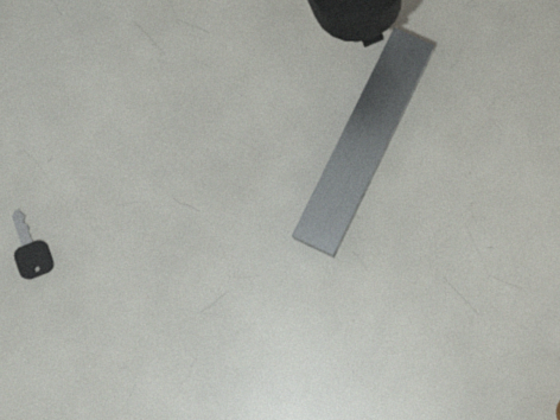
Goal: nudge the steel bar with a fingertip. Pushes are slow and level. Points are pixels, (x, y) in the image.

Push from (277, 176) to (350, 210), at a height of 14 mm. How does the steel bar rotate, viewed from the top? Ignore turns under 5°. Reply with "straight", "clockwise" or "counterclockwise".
counterclockwise
